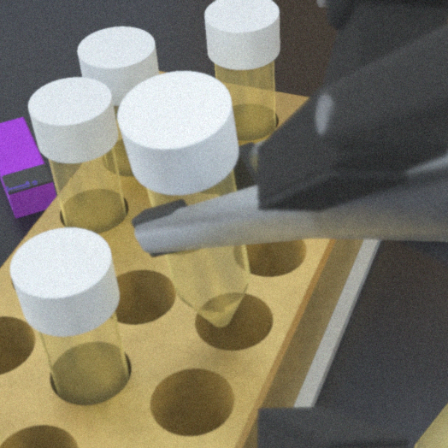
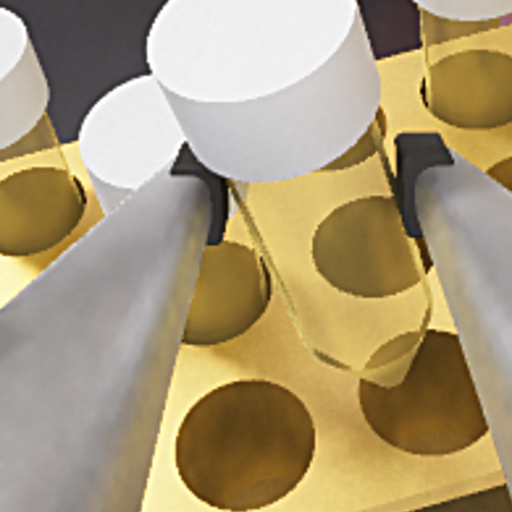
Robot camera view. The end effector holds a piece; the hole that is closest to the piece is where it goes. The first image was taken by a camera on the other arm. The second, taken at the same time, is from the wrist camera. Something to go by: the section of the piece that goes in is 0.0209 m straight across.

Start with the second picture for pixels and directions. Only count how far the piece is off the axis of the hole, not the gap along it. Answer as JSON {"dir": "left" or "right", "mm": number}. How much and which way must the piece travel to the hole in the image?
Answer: {"dir": "right", "mm": 6.1}

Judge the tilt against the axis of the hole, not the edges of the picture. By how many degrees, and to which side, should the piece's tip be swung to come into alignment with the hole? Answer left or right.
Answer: 7.3 degrees, left
